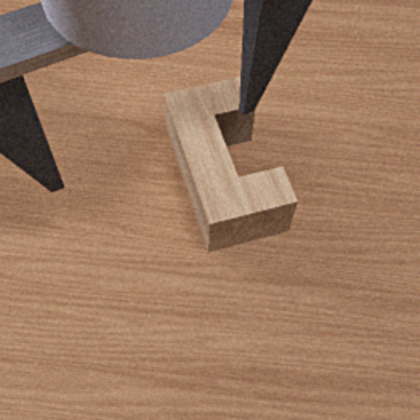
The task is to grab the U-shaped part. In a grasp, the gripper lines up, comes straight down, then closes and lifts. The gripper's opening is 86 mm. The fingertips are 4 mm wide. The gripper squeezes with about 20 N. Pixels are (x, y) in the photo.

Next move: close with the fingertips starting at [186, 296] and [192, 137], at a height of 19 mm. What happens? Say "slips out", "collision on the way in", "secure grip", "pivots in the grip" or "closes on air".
collision on the way in
